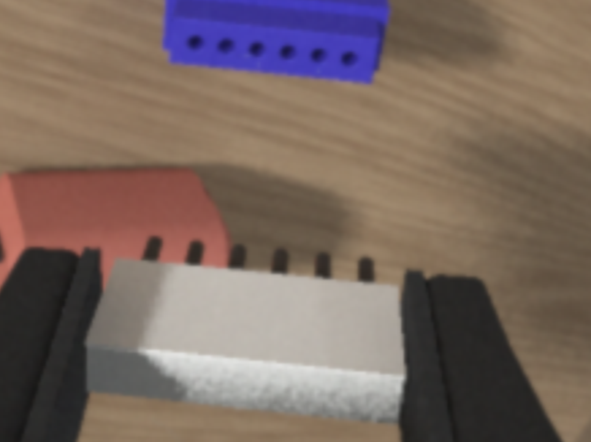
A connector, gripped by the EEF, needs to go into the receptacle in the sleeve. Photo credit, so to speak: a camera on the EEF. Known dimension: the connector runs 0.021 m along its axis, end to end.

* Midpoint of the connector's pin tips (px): (259, 252)
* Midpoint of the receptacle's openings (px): (273, 52)
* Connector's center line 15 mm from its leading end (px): (247, 343)
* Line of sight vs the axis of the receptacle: 29°
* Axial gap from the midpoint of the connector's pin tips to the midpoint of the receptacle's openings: 45.0 mm
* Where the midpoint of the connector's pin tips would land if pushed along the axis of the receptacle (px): (271, 64)

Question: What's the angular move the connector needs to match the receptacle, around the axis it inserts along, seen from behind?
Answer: 2 degrees clockwise

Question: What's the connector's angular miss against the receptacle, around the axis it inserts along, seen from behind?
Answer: 2 degrees counterclockwise

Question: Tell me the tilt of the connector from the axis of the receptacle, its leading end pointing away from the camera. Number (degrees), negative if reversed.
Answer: +4

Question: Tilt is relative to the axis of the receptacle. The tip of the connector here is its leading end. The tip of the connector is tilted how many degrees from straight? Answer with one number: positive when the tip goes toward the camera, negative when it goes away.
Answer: -4°

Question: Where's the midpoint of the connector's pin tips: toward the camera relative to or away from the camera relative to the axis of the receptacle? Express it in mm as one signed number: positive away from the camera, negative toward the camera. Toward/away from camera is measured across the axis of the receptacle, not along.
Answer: +2.3

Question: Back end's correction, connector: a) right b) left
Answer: a

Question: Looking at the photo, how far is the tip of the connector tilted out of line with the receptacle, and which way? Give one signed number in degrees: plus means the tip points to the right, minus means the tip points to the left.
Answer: 3°
